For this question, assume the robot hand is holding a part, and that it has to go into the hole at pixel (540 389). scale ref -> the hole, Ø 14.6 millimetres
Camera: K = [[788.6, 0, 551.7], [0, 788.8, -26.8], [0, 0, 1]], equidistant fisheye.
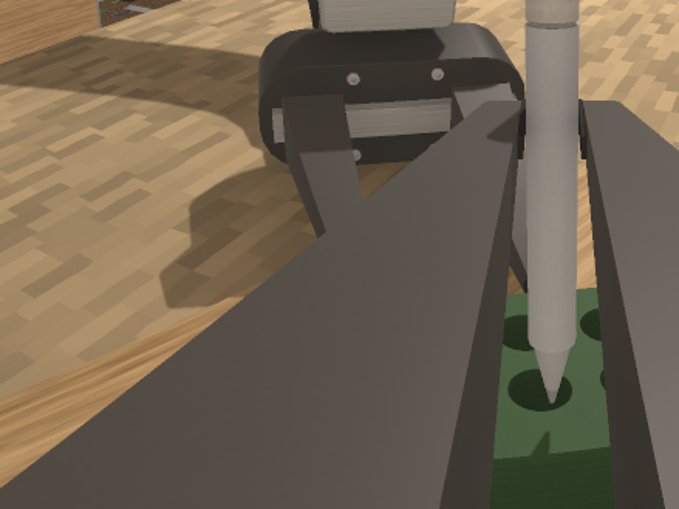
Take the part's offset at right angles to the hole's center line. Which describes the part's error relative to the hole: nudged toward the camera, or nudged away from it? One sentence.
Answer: It's nudged toward the camera.

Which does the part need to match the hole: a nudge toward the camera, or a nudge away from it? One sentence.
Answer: It needs a nudge away from the camera.

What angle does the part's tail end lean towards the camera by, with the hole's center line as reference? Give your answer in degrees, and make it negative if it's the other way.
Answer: -6

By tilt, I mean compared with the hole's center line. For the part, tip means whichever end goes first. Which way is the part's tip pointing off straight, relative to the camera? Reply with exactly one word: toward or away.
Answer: toward

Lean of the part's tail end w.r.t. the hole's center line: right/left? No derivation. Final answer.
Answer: Left

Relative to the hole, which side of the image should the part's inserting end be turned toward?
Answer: Left
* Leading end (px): (552, 401)
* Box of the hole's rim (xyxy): [507, 368, 572, 411]
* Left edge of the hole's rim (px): (507, 387)
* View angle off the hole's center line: 47°
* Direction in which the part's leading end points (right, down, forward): [0.00, 0.99, 0.13]
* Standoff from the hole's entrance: 4.4 mm
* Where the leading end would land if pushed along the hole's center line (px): (551, 415)
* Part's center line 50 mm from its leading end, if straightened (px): (563, 205)
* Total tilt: 6°
